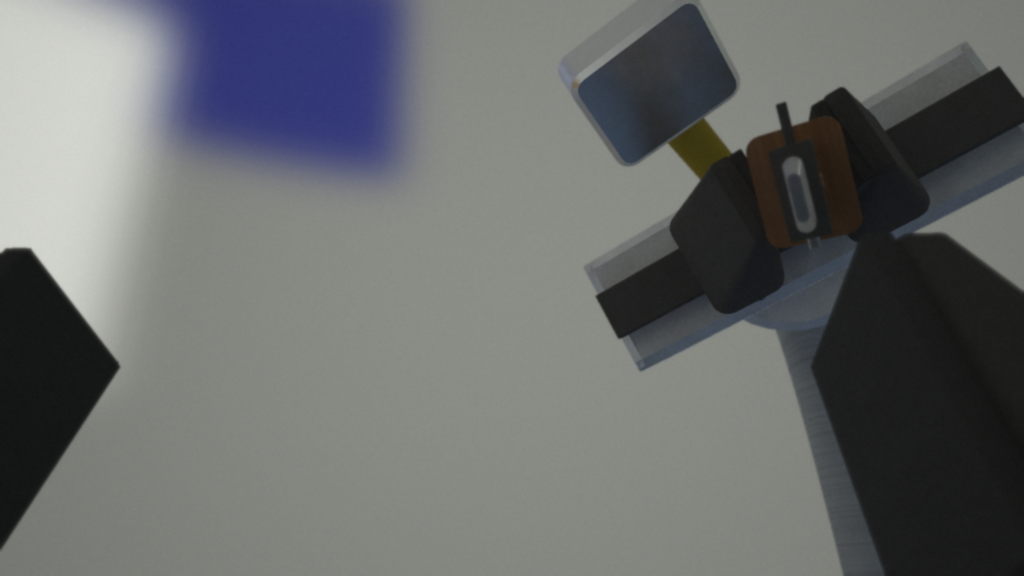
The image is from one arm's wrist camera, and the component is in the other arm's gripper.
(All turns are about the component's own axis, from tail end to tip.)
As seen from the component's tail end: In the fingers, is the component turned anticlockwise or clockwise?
anticlockwise
